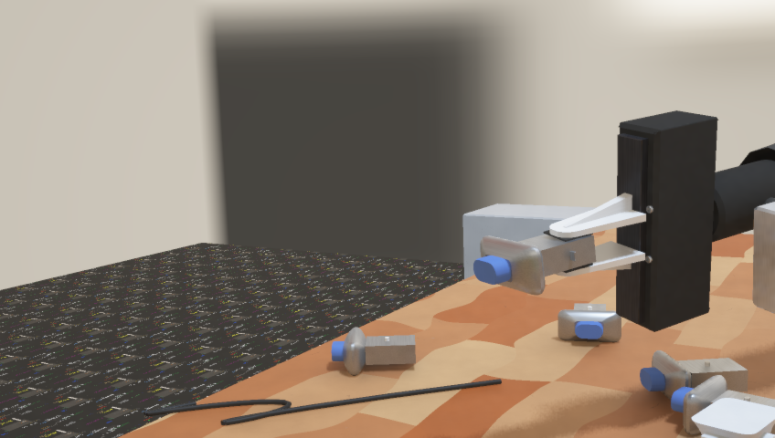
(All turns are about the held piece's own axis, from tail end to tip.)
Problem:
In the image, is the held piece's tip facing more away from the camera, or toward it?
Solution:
toward
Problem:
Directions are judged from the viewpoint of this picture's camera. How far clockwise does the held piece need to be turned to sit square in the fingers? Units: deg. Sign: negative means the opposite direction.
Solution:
7
